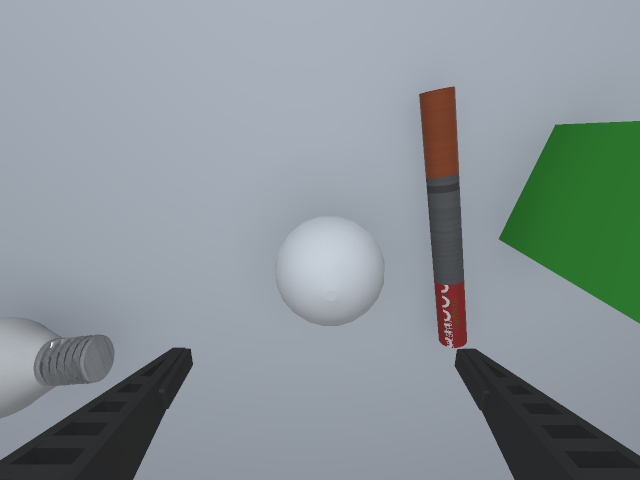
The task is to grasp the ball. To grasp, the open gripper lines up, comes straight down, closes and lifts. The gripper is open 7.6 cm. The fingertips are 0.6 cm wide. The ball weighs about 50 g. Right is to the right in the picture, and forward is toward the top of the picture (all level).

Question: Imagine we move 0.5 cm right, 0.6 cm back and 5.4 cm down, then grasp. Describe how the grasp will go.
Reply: It slips out of the fingers as they lift.

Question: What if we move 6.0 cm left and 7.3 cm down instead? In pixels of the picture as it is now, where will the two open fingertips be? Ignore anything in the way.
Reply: (129, 262) and (280, 262)

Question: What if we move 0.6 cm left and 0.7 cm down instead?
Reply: (180, 342) and (426, 342)

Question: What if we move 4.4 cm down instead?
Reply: (232, 288) and (414, 288)
